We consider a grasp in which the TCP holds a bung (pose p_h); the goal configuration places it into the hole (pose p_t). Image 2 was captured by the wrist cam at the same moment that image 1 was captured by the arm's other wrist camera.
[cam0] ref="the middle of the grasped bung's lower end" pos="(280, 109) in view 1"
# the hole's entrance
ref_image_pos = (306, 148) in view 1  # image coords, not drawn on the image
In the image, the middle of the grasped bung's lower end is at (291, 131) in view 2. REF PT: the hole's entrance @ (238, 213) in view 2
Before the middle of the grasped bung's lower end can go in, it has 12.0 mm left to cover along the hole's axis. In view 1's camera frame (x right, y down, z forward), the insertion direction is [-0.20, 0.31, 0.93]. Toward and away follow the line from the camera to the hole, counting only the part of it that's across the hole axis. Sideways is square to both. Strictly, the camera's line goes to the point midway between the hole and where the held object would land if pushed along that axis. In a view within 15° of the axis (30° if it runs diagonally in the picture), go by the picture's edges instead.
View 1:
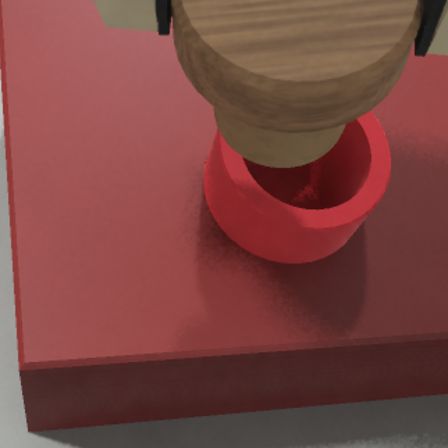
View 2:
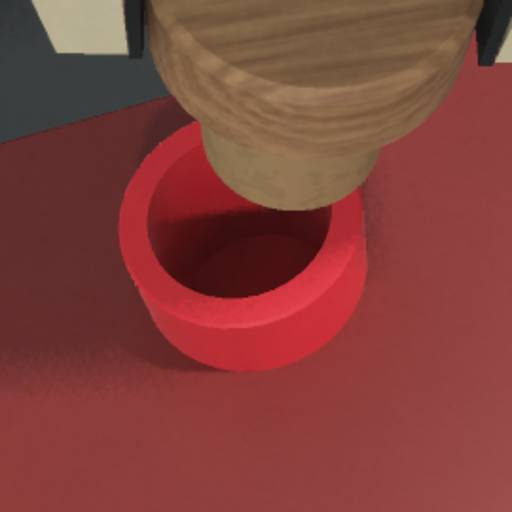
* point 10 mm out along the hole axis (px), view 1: (326, 113)
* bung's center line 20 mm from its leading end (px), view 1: (293, 14)
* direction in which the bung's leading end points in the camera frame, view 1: [-0.02, 0.32, 0.95]
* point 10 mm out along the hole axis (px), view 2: (225, 166)
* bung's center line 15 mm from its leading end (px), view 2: (304, 36)
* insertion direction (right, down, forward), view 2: [0.16, 0.31, 0.94]
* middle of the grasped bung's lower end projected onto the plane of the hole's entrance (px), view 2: (301, 191)
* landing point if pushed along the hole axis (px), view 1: (260, 152)
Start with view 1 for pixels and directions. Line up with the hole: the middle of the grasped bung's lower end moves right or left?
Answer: right
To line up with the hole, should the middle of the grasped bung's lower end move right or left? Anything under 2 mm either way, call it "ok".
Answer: right
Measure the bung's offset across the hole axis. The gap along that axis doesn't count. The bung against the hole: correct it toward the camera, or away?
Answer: away
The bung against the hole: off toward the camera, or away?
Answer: toward the camera
